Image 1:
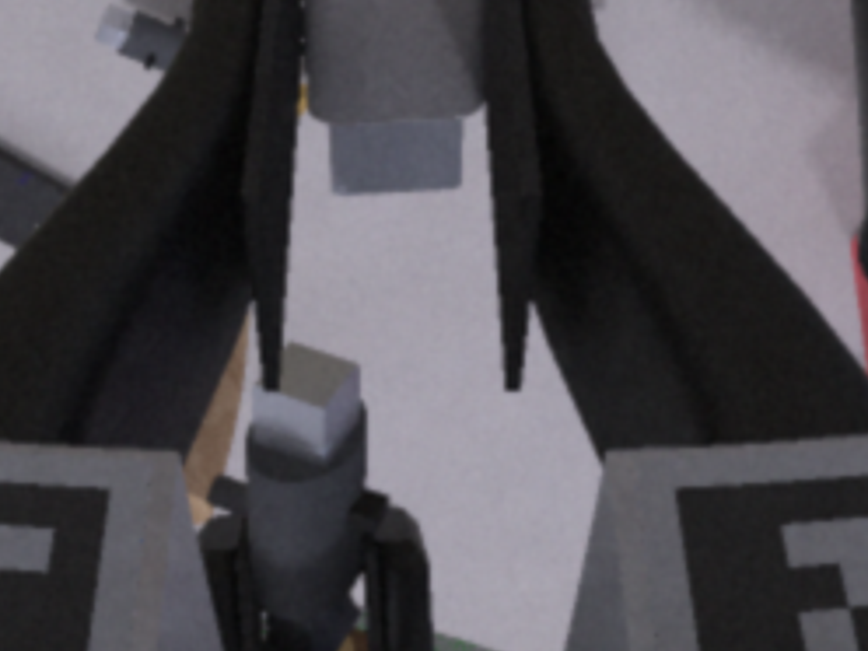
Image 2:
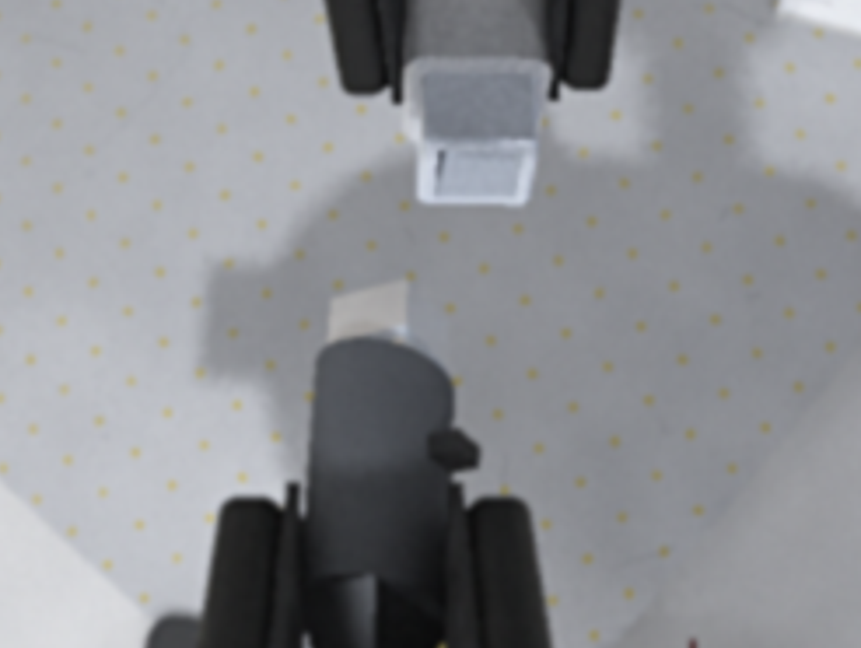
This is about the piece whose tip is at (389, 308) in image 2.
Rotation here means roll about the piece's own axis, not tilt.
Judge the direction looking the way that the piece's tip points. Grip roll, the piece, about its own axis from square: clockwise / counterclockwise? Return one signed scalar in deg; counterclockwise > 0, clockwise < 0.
29

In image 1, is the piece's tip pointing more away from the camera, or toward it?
Toward

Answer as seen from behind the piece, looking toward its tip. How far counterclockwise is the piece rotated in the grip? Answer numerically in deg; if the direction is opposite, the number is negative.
29
